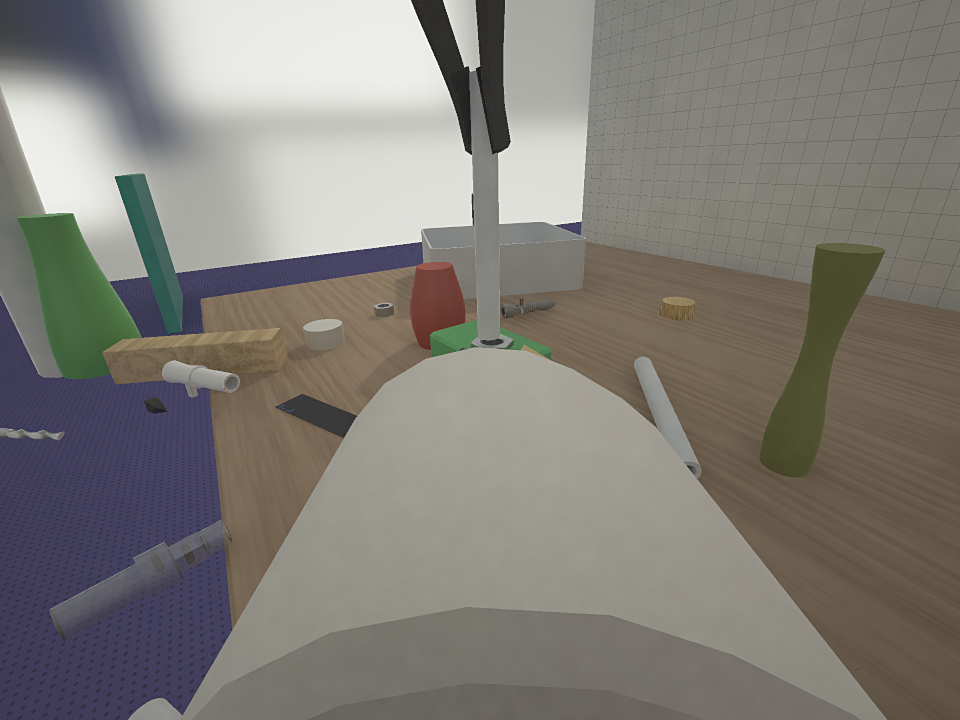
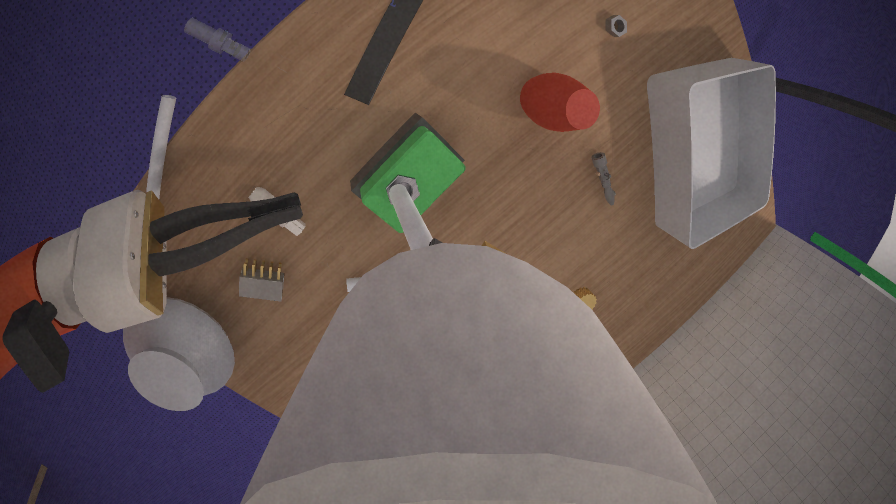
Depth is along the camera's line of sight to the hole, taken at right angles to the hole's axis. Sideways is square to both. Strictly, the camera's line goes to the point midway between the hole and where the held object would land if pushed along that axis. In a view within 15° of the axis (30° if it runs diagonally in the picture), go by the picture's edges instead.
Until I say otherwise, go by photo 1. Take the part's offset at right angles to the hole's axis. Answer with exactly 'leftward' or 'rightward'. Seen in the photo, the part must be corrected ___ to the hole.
rightward

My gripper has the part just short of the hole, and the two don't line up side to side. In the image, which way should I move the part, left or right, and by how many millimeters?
Right, 1.8 mm

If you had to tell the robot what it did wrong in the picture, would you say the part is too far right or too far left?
I'd say it's too far left.

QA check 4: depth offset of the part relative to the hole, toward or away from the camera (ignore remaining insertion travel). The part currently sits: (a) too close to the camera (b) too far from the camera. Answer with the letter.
a

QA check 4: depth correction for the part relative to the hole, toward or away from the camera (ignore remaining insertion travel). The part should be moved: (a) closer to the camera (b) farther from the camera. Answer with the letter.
b

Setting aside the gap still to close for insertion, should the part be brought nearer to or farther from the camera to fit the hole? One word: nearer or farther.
farther
